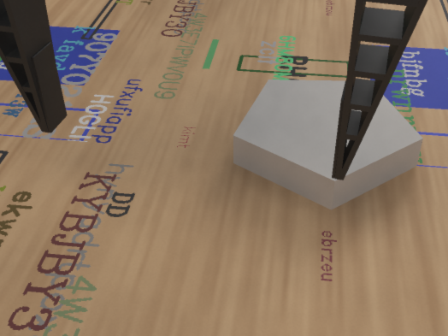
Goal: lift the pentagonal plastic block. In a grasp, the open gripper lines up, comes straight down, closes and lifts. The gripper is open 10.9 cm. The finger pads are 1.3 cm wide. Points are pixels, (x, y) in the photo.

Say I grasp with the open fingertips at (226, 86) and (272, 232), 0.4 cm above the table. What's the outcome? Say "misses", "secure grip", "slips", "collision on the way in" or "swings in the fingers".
slips
